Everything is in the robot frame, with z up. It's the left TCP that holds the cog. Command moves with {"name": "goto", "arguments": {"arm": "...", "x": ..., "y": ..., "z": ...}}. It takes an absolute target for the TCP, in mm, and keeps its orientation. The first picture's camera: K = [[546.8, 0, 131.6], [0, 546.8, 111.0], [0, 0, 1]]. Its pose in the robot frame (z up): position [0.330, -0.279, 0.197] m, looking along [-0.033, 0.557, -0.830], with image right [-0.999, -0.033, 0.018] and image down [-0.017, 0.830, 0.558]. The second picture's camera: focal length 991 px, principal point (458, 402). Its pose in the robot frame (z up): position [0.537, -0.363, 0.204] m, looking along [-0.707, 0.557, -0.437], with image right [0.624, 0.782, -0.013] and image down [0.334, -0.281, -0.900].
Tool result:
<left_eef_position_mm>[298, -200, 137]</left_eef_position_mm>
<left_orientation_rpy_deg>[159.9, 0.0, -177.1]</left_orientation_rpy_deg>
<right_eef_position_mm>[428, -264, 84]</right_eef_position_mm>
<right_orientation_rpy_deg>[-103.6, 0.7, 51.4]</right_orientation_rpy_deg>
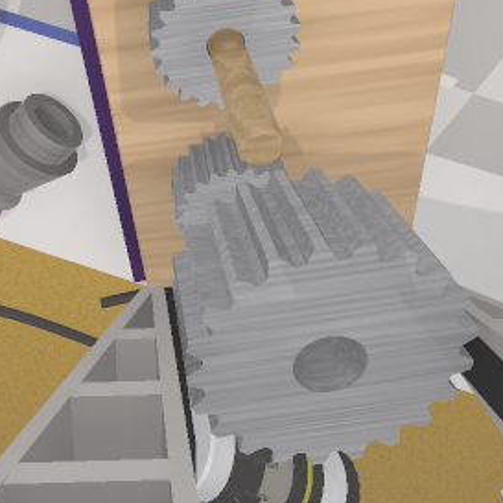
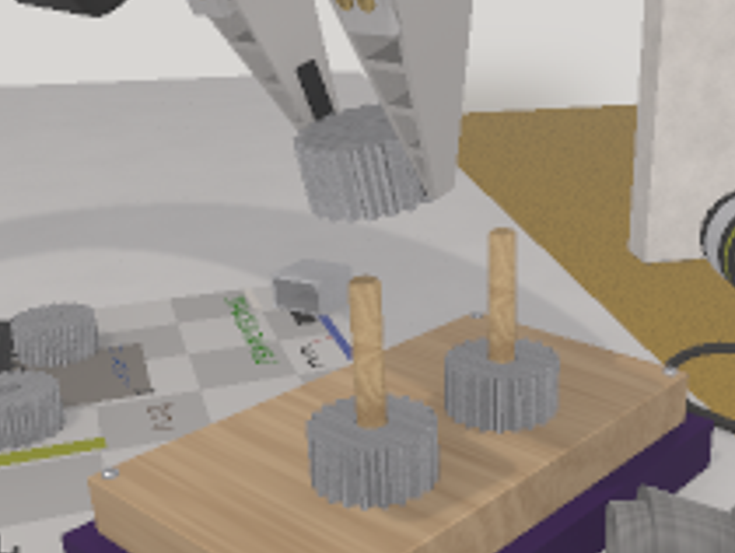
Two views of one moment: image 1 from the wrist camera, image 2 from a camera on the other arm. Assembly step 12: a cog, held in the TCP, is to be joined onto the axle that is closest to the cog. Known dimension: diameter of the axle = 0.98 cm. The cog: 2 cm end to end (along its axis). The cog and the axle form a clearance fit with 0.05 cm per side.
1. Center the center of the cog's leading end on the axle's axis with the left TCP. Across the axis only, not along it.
{"name": "goto", "arguments": {"arm": "left", "x": 299, "y": -208, "z": 137}}
